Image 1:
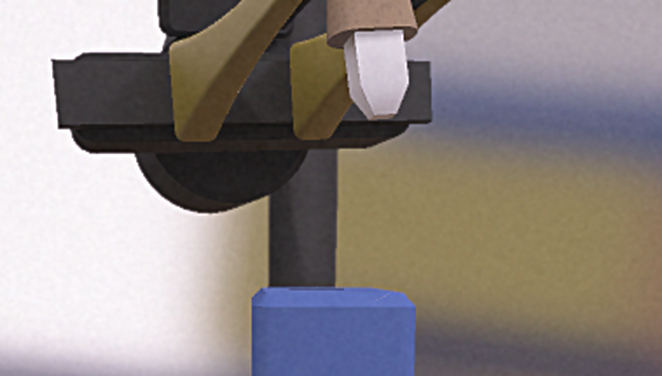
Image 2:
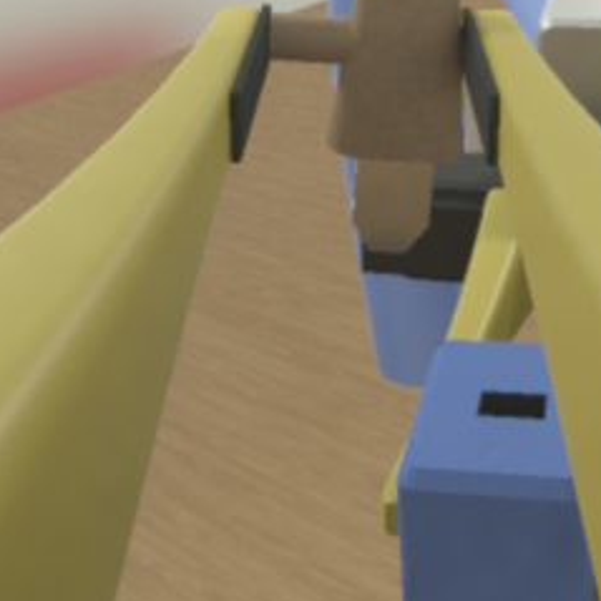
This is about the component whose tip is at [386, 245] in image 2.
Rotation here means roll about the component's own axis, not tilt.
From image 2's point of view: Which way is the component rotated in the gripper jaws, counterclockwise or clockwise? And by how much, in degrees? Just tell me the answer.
0 degrees
